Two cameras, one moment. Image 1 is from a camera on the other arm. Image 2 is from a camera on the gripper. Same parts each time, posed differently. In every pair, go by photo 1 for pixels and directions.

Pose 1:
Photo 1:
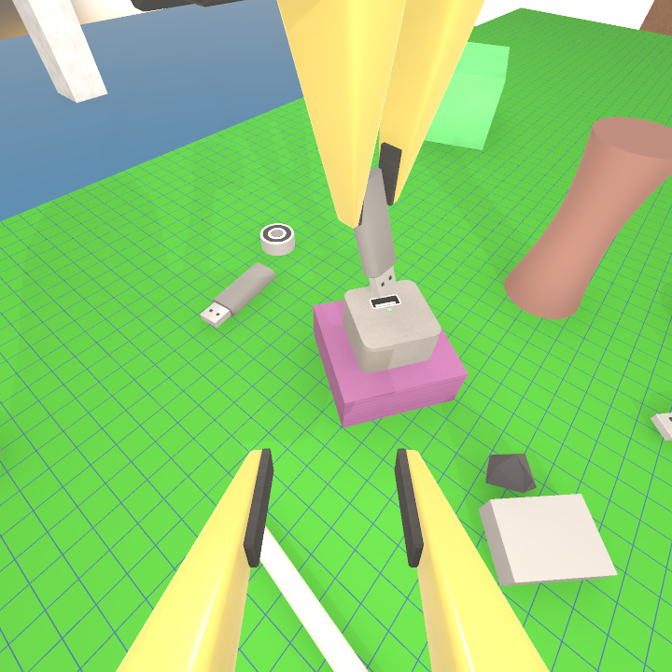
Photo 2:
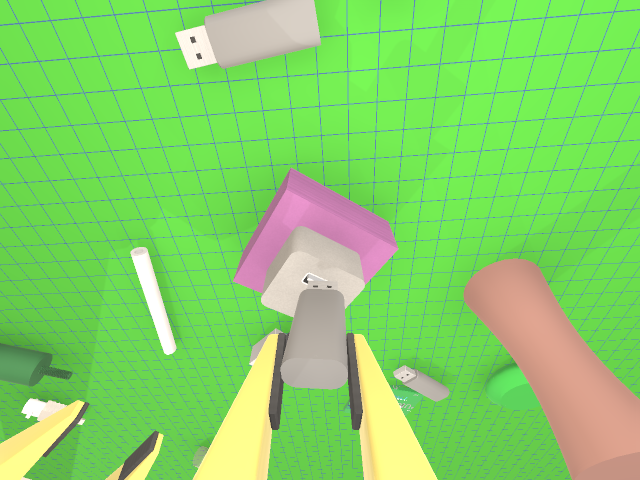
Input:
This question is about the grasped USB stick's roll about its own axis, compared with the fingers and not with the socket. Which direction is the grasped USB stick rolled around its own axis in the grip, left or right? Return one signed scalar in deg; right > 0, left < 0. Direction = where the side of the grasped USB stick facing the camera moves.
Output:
-1
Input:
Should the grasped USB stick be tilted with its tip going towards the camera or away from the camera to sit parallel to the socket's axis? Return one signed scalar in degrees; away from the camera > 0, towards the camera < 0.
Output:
+7
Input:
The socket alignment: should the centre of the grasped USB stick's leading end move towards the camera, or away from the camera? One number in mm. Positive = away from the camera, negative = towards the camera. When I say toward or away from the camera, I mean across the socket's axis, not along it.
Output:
-3
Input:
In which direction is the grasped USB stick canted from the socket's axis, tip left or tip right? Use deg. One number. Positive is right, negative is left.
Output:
+17
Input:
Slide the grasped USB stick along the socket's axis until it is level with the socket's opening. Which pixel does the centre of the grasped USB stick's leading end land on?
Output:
[383, 296]
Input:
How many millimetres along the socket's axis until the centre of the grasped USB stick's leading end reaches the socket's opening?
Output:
4 mm

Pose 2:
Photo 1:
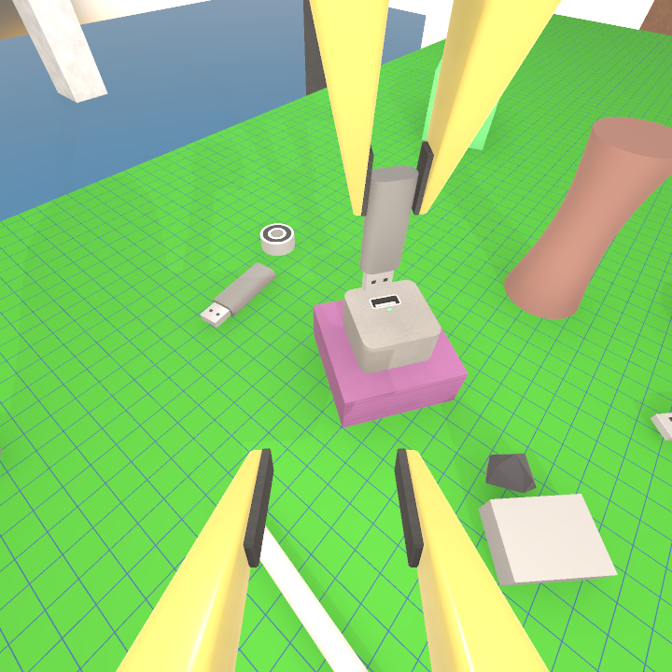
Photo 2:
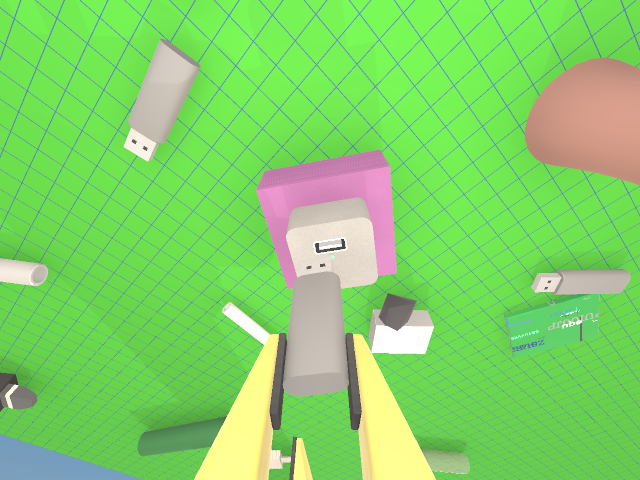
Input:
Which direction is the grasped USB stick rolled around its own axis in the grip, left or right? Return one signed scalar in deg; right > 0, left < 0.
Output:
+12
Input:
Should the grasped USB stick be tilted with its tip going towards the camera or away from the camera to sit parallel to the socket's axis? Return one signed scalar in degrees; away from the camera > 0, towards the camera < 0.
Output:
0
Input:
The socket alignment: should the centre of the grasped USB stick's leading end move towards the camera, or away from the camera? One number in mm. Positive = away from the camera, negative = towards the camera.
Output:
+2
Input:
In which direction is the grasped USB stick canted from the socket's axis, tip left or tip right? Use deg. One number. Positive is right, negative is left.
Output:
0
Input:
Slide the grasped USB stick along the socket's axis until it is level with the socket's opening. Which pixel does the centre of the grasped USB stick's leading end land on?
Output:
[373, 303]
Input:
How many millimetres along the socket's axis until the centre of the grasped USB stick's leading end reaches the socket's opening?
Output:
10 mm

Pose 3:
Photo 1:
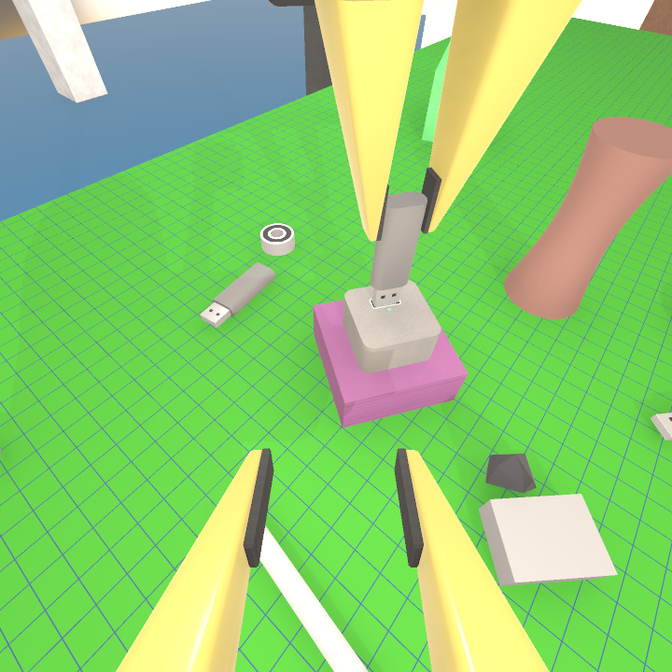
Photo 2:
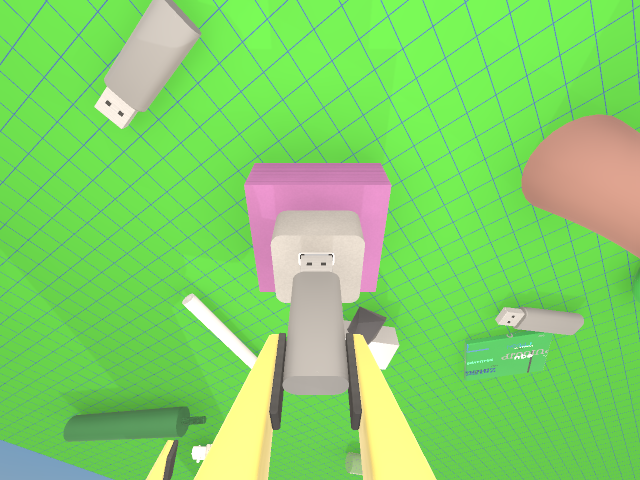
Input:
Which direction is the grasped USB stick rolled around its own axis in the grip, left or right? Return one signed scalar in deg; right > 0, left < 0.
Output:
0
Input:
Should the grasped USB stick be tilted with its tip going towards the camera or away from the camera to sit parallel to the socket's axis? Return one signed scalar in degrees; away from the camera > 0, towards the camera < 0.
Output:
0
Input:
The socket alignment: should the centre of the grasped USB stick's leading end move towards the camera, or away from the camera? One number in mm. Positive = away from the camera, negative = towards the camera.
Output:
0
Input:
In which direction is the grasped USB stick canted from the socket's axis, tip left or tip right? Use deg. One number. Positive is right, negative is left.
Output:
0
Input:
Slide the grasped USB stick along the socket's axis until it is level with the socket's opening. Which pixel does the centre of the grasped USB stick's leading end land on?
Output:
[385, 301]
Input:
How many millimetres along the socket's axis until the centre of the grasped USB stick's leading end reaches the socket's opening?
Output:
0 mm
